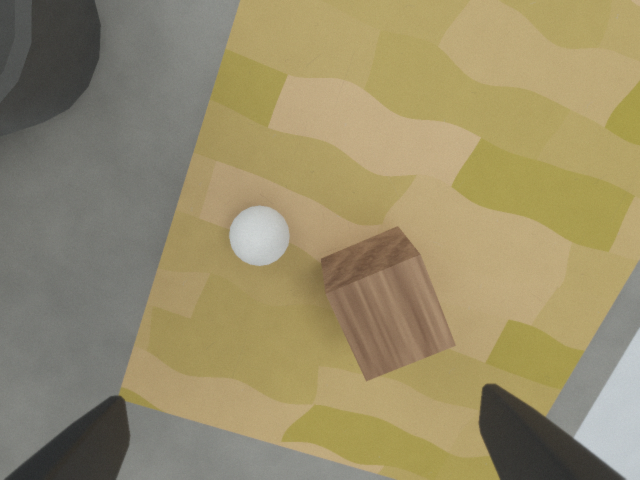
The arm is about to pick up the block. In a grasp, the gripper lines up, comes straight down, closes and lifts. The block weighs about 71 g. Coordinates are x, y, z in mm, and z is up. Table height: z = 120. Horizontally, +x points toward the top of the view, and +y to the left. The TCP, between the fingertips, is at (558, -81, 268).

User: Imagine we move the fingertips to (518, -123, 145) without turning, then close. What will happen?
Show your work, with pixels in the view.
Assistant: Open fingertips: (300, 328) and (464, 323)
Their height above the table: 25 mm
Way in: clear.
The fingers overlap it by 25 mm from their tips.
Width at the pads: 53 mm
Once gripped, the pads press on it about 10° from head-on.
Weight: about 71 g
Center of mass: (383, 298), 17 mm horizontally from the middle of where it's gripped
The pads can hold that.
Answer: It's held firmly, and lifts cleanly.

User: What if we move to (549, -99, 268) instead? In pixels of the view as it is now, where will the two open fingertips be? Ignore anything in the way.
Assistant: (204, 443) and (545, 431)

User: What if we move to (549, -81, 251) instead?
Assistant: (152, 404) and (455, 394)

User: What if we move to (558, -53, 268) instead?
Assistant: (8, 421) and (368, 408)
